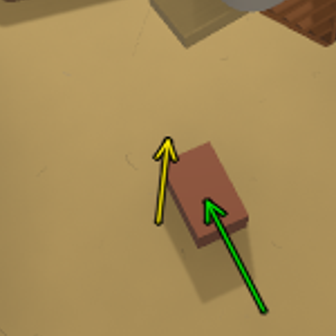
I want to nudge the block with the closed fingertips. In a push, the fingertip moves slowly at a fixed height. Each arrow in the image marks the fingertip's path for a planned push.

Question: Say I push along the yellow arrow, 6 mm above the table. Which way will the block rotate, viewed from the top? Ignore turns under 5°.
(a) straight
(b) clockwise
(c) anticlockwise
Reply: b

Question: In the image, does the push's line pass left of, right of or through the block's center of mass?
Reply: Left of it

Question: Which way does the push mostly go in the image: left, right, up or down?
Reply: up

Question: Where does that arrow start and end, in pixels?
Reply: From [158, 222] to [167, 140]
